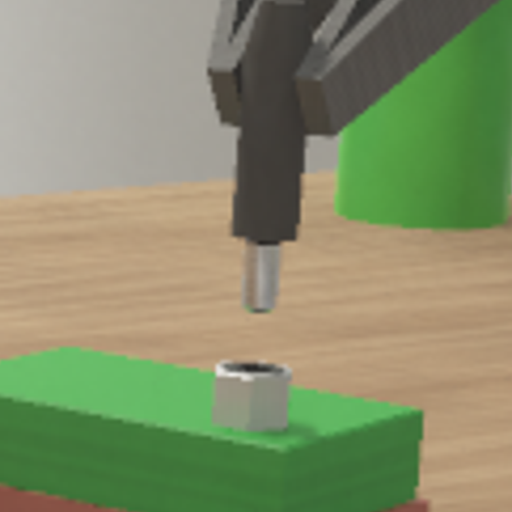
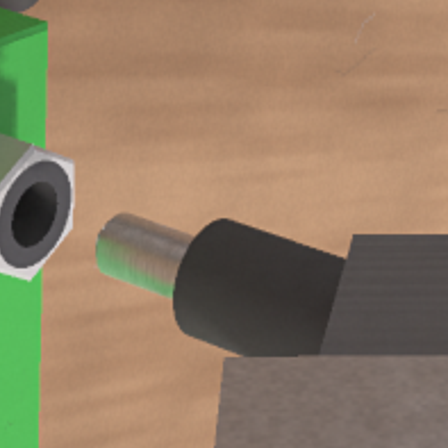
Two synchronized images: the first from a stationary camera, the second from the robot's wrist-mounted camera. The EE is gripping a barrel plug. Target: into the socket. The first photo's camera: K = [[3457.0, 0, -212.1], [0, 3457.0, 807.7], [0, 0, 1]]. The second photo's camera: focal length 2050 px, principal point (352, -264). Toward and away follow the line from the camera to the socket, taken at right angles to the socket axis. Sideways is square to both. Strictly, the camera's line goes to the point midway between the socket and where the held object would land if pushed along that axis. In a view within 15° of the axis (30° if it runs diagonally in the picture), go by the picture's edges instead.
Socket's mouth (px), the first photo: (253, 368)
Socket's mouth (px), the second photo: (34, 214)
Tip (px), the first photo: (258, 310)
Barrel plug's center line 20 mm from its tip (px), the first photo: (269, 175)
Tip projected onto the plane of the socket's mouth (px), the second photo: (34, 213)
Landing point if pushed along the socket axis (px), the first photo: (253, 368)
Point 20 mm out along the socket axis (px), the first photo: (263, 234)
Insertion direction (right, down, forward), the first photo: [-0.03, 0.95, 0.32]
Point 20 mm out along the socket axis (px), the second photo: (213, 278)
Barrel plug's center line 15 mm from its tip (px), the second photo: (248, 291)
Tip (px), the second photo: (110, 241)
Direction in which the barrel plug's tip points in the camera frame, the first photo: [-0.04, 0.95, 0.32]
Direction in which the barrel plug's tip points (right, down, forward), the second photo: [-0.82, -0.14, 0.55]
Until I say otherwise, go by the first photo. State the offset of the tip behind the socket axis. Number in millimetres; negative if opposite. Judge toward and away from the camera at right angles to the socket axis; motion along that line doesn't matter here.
0.0
